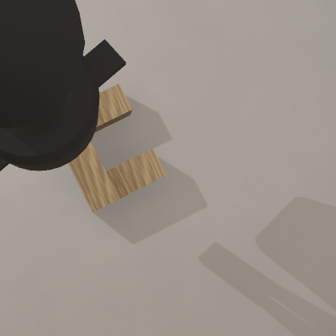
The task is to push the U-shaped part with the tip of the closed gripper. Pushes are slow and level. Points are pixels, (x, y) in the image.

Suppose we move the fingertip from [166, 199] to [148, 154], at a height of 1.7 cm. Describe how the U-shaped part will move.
It slides, and turns counterclockwise by about 20° (seen from above).
